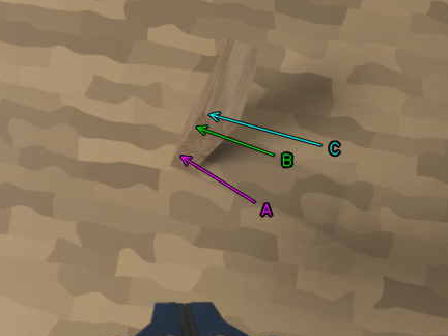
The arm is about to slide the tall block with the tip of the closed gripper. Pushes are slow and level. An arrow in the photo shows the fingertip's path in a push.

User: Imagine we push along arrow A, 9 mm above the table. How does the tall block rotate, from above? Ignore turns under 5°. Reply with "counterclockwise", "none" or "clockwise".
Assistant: clockwise

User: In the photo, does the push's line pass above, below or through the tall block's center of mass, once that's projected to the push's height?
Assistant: Below it

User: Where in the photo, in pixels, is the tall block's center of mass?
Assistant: (205, 121)

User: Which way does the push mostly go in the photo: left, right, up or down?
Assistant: left

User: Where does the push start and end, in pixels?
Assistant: From (254, 202) to (181, 156)
